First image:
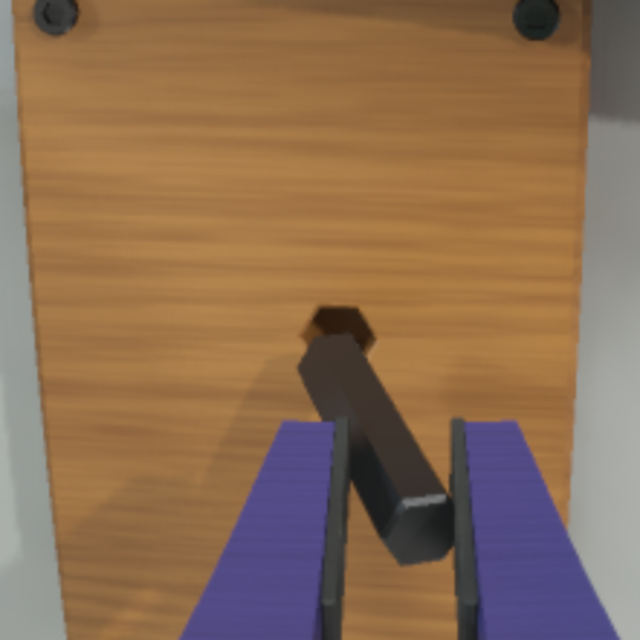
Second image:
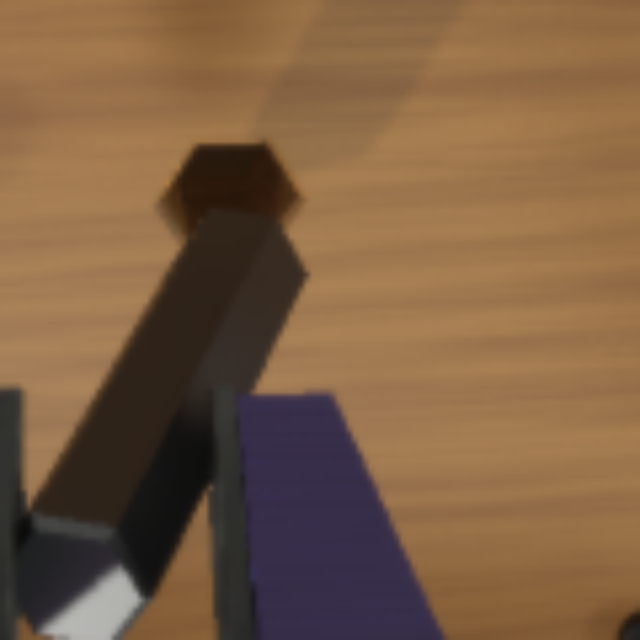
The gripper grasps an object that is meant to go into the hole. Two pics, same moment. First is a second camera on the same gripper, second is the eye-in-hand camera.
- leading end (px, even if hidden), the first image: [331, 362]
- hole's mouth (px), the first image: [338, 339]
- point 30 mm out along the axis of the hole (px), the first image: [292, 464]
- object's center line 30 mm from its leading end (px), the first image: [414, 515]
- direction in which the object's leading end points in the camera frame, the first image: [-0.27, -0.36, 0.89]
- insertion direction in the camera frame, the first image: [0.09, -0.31, 0.95]
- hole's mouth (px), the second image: [230, 200]
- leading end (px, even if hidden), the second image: [243, 261]
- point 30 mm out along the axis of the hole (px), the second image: [312, 516]
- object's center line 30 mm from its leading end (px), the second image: [89, 553]
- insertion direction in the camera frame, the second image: [-0.09, -0.47, 0.88]
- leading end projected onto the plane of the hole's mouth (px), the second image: [228, 202]
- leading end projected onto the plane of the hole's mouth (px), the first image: [339, 339]
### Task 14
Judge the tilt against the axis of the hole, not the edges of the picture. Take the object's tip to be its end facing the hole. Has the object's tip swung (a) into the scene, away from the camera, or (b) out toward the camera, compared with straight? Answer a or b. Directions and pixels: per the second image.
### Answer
a
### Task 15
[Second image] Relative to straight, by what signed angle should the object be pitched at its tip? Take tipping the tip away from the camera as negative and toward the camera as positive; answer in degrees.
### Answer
+10°
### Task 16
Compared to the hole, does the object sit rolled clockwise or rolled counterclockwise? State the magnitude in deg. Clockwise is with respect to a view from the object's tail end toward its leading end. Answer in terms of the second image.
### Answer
0°
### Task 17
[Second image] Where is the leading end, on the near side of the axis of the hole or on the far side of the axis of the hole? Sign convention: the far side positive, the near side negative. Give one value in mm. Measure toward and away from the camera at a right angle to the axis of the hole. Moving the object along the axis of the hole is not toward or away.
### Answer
0.0
